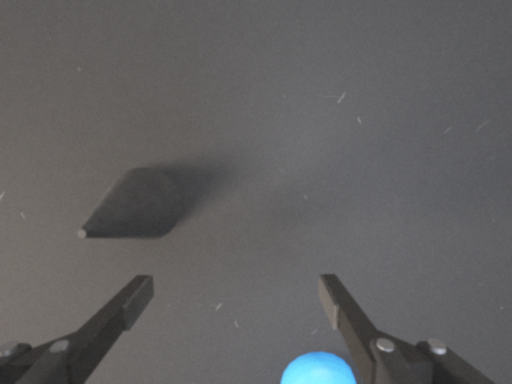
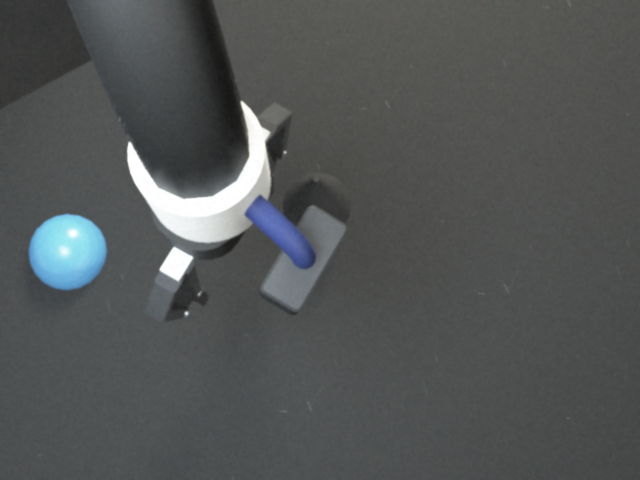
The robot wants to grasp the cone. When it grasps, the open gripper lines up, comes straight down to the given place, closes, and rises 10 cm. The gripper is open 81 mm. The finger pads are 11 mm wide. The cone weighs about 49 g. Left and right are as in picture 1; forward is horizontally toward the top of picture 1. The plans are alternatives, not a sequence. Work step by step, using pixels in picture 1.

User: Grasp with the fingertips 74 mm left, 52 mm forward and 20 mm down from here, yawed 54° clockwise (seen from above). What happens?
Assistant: Open fingertips: [47, 114] and [148, 234]
Their height above the table: 44 mm
Way in: clear.
The fingers overlap it by 12 mm from their tips.
They only catch its edge, so the first finger pushes it aside.
Answer: A finger catches its edge, and pushes it aside.

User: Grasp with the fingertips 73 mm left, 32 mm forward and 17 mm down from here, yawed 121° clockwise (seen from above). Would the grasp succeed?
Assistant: Open fingertips: [71, 274] and [136, 148]
Their height above the table: 46 mm
Way in: clear.
The fingers overlap it by 21 mm from their tips.
Width at the pads: 19 mm
Once gripped, the pads press on it about 20° from head-on.
Weight: about 49 g
Center of mass: [132, 210], 4 mm horizontally from the middle of where it's gripped
The pads can hold that.
Answer: Yes

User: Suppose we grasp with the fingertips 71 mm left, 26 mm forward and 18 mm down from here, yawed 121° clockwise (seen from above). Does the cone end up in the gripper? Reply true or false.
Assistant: Open fingertips: [75, 283] and [140, 159]
Their height above the table: 46 mm
Way in: clear.
The fingers overlap it by 22 mm from their tips.
Width at the pads: 19 mm
Once gripped, the pads press on it about 20° from head-on.
Weight: about 49 g
Center of mass: [132, 210], 0 mm horizontally from the middle of where it's gripped
The pads can hold that.
Answer: true

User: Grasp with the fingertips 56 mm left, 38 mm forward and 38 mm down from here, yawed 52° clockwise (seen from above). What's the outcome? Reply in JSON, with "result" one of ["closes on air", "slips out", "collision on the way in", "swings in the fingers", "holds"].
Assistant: Open fingertips: [104, 144] and [191, 246]
Their height above the table: 26 mm
Way in: clear.
The fingers overlap it by 13 mm from their tips.
They meet a corner or a slope.
That's too steep for friction to hold.
Answer: {"result": "slips out"}

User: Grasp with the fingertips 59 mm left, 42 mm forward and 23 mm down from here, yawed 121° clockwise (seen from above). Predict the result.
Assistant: Open fingertips: [101, 252] and [166, 128]
Their height above the table: 40 mm
Way in: clear.
The fingers overlap it by 27 mm from their tips.
Width at the pads: 23 mm
Once gripped, the pads press on it about 20° from head-on.
Weight: about 49 g
Center of mass: [132, 210], 2 mm horizontally from the middle of where it's gripped
The pads can hold that.
Answer: It's held firmly, and lifts cleanly.
